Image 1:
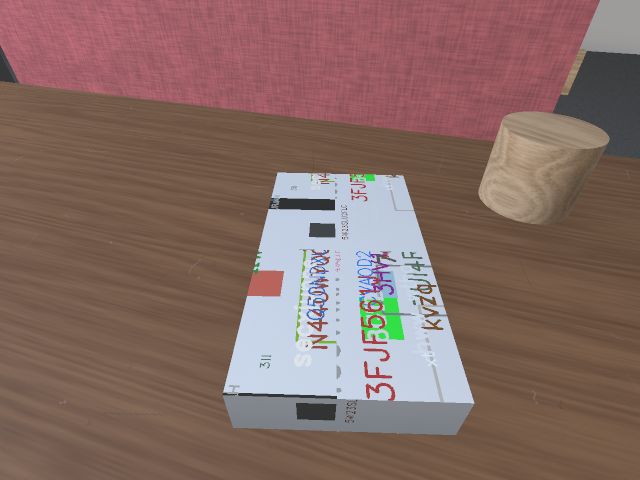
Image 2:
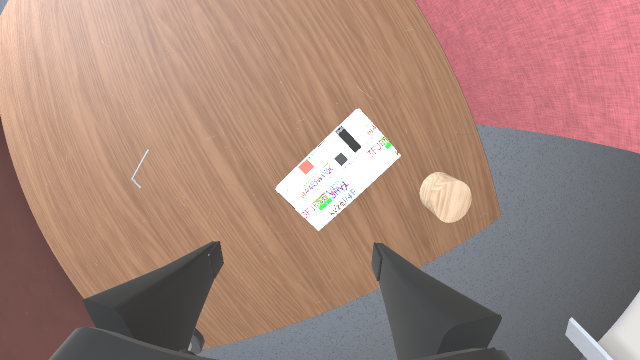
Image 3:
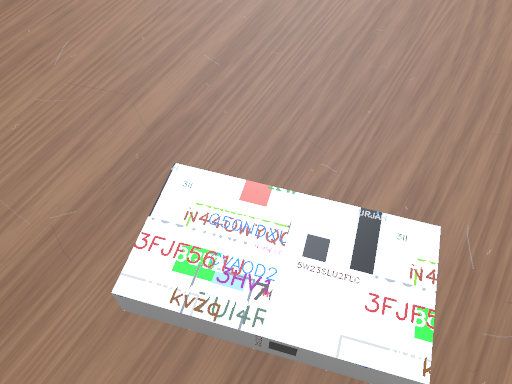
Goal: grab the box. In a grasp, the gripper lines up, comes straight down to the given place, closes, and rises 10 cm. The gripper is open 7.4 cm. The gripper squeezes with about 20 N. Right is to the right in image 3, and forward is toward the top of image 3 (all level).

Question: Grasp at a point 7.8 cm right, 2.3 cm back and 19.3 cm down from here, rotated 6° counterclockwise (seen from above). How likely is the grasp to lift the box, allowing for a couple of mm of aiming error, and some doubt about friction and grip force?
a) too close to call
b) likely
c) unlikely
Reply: c
